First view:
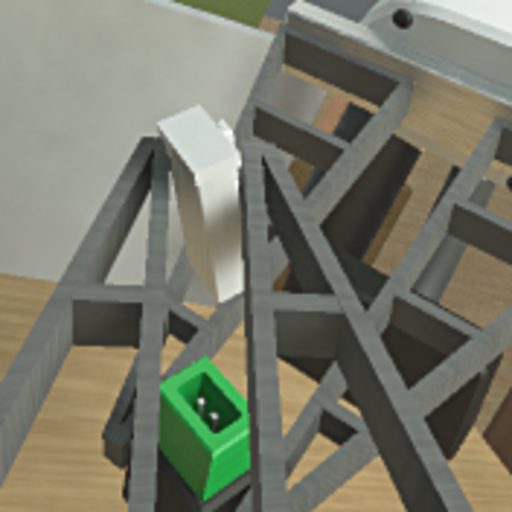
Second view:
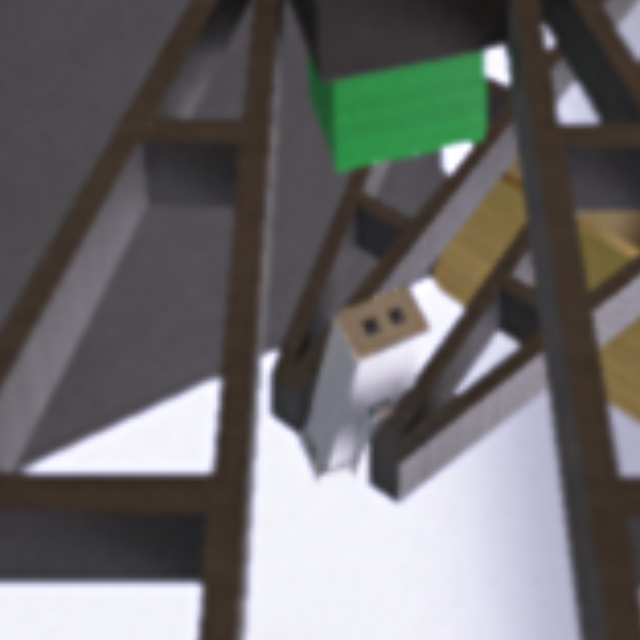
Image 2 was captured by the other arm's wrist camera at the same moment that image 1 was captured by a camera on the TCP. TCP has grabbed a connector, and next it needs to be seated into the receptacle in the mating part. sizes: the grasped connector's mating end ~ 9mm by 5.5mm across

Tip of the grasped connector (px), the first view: (219, 272)
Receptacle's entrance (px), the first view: (209, 402)
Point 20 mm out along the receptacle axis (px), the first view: (230, 307)
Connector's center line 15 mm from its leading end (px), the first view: (206, 192)
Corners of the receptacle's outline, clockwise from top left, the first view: (175, 388), (204, 370), (244, 415), (214, 435)
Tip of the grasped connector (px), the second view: (384, 321)
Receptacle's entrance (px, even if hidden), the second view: (394, 120)
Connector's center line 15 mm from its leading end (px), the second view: (361, 397)
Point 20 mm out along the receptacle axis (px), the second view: (397, 284)
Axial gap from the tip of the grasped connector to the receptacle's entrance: 27.8 mm
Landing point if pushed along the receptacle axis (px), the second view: (380, 101)
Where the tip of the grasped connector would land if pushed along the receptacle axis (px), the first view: (191, 409)

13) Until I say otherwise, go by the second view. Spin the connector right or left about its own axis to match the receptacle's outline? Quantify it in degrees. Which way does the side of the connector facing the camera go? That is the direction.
13 deg left

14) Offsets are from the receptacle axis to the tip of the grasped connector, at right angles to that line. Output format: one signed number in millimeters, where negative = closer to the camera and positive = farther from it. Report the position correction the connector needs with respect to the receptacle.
-2.7

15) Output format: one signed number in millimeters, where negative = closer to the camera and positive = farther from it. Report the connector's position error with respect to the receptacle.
2.7

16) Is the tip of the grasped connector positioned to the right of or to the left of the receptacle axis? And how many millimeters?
1.4 mm left

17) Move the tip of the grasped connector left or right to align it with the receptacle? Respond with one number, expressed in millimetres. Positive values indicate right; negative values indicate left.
+1.4

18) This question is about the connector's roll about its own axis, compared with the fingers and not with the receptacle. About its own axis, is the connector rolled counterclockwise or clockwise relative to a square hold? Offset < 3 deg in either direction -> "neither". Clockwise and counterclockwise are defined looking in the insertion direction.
Counterclockwise

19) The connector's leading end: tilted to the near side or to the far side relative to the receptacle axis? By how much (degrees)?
12 deg to the near side

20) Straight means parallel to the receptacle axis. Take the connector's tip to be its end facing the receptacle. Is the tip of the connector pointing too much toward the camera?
Yes
